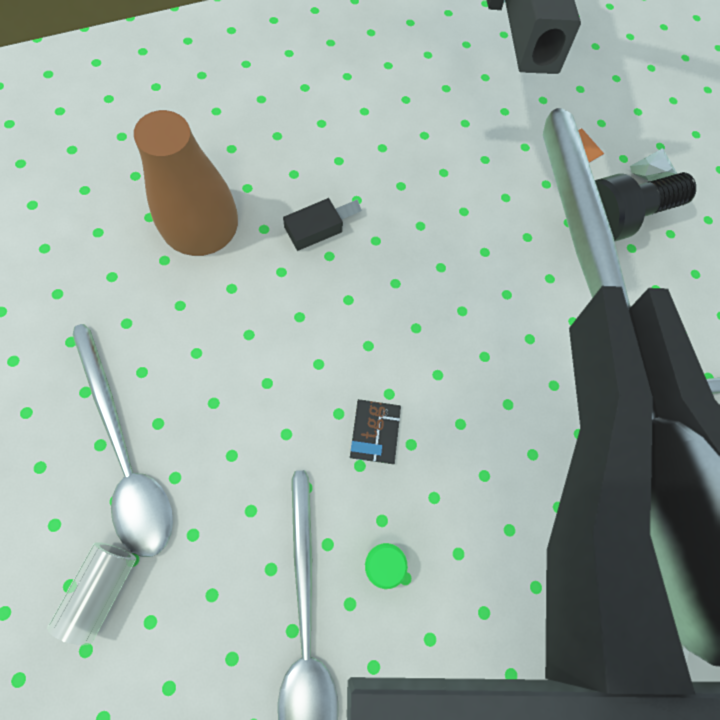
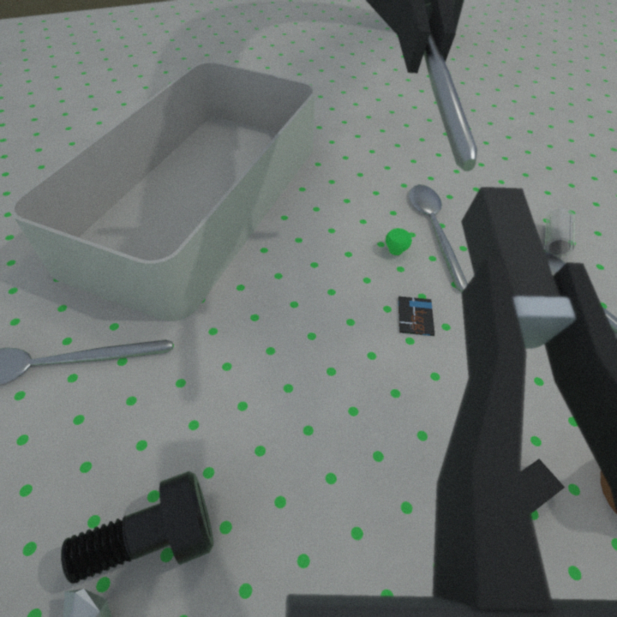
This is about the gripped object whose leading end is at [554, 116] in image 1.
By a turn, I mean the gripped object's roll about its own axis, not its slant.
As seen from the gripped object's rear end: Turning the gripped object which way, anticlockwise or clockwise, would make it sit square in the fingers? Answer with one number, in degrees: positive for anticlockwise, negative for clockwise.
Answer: 11

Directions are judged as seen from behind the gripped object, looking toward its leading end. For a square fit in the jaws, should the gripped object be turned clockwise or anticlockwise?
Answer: Anticlockwise

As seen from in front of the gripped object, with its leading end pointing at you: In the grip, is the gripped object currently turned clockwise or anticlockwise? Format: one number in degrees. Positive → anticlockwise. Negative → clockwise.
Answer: 11

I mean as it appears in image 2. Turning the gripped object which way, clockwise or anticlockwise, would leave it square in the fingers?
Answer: Clockwise
